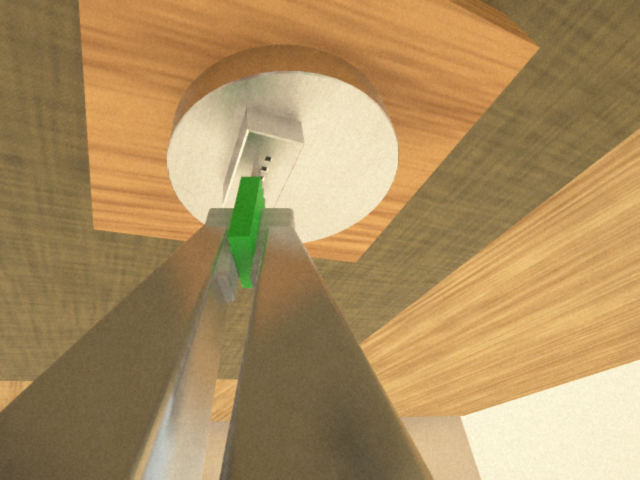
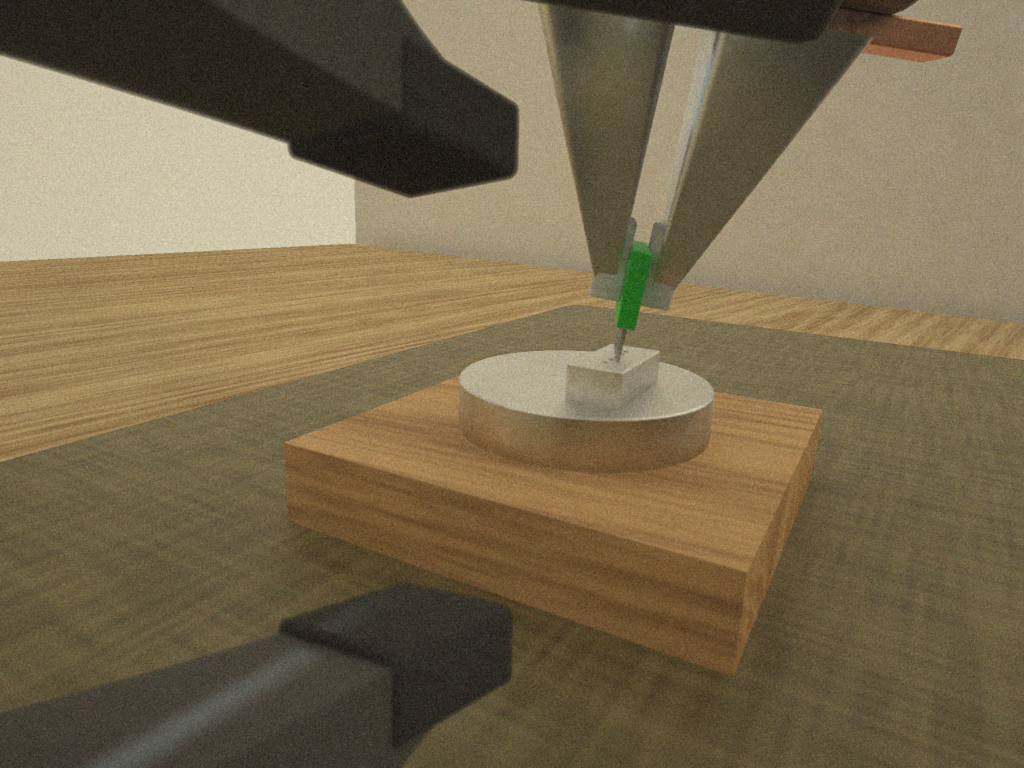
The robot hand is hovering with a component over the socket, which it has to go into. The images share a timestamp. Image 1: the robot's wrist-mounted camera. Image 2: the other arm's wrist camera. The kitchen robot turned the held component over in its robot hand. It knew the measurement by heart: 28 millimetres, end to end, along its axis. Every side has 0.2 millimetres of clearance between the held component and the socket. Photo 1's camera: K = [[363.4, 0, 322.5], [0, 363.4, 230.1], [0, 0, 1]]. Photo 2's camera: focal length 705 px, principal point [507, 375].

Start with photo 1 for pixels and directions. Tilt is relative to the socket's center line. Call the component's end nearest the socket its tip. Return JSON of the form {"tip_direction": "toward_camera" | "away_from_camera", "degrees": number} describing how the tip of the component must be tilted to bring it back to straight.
{"tip_direction": "toward_camera", "degrees": 3}

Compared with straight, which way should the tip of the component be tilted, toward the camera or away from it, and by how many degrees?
Toward the camera, 3°

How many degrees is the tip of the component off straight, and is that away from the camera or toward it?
3°, away from the camera

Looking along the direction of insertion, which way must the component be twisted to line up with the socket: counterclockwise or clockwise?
clockwise

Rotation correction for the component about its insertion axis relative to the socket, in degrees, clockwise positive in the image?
+23

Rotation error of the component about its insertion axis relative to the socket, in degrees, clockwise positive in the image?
-23

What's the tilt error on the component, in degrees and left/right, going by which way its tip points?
8° right

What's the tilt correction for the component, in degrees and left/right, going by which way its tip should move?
8° left

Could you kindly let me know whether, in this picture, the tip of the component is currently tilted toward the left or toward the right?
The tip is tilted toward the right.
